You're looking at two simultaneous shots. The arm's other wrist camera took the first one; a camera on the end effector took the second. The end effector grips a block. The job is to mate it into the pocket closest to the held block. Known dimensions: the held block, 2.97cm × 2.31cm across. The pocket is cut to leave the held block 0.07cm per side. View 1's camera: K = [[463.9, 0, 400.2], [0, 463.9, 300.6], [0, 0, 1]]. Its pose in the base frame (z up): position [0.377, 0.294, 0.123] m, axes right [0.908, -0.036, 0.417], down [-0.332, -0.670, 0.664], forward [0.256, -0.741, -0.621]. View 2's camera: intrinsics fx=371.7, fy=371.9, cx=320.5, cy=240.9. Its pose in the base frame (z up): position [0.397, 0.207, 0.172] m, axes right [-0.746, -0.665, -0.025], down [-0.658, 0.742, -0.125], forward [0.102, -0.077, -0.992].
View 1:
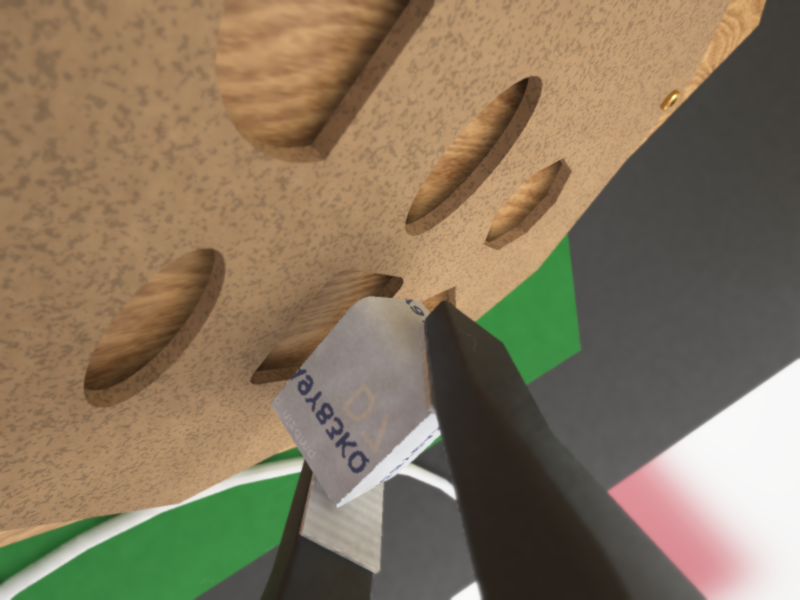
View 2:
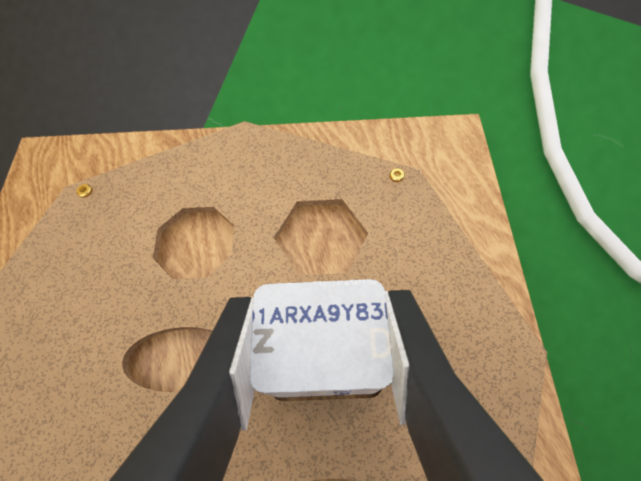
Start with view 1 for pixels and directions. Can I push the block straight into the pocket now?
Yes. It's lined up and straight, so push it straight in.
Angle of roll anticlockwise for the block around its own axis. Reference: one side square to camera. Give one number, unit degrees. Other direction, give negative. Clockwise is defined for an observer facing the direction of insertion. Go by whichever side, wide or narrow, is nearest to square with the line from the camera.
30.5
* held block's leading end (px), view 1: (349, 351)
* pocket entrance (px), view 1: (330, 329)
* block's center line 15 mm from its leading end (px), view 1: (394, 412)
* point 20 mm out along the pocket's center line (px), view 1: (389, 408)
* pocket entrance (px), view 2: (325, 352)
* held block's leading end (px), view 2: (323, 348)
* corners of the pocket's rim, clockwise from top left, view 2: (271, 312), (376, 307), (384, 397), (269, 401)
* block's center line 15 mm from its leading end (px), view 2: (321, 338)
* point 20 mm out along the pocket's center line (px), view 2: (322, 339)
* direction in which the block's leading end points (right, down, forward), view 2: [0.04, 0.42, 0.91]
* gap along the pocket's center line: 6 mm
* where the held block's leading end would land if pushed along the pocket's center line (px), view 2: (324, 352)
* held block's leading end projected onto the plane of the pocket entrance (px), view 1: (331, 328)
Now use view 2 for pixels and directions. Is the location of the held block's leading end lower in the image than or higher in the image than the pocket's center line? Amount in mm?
0 mm
